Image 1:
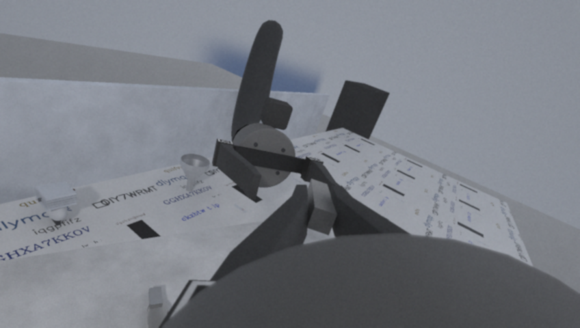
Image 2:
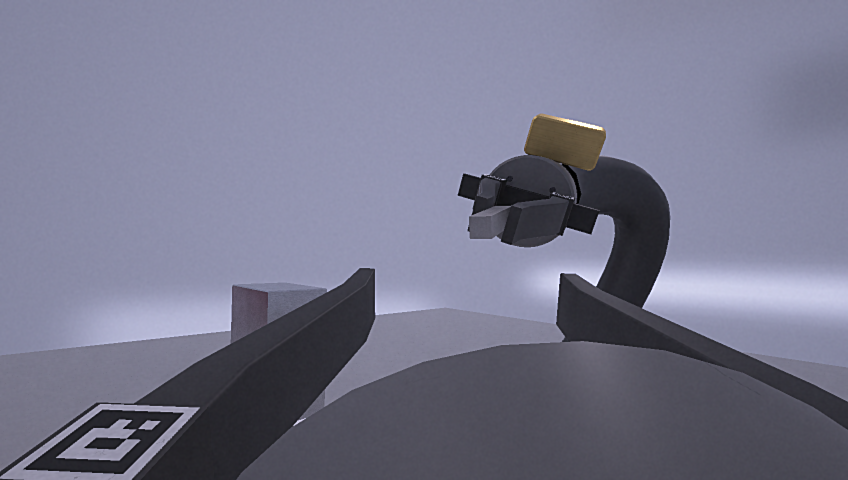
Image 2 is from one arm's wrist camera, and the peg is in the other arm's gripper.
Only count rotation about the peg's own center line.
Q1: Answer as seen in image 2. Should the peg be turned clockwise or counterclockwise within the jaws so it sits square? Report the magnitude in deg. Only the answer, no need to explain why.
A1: Clockwise, 18 degrees
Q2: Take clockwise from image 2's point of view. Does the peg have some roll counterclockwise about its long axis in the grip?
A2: Yes
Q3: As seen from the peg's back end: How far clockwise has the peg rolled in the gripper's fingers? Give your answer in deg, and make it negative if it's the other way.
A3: 18
